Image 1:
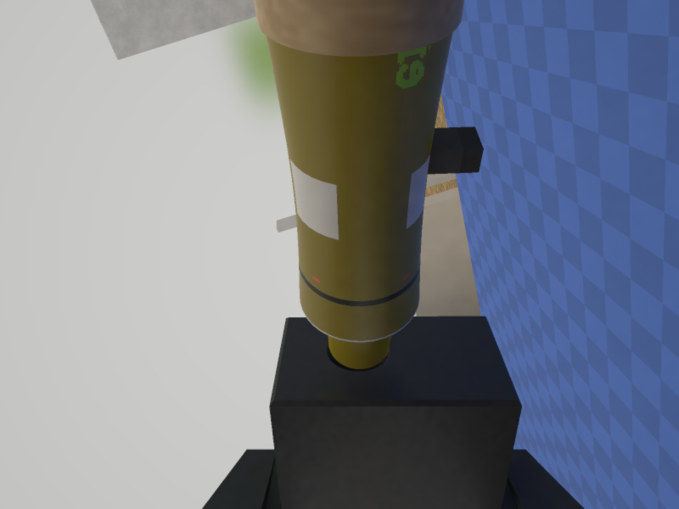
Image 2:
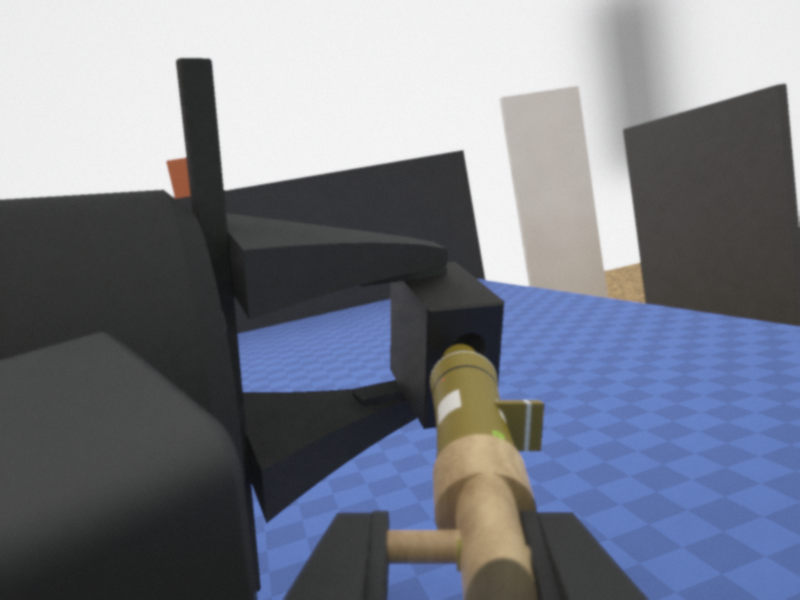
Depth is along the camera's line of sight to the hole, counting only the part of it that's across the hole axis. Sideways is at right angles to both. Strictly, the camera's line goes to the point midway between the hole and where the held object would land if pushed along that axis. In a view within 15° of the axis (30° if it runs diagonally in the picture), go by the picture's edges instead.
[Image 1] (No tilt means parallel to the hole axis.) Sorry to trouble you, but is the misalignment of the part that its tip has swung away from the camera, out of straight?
Yes
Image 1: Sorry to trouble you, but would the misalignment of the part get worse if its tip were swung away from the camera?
Yes
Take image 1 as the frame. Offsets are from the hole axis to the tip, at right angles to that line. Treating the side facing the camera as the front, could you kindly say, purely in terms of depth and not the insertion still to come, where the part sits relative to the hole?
In front of it
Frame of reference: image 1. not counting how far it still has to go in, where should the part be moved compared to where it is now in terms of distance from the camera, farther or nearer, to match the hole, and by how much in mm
farther, 3.6 mm
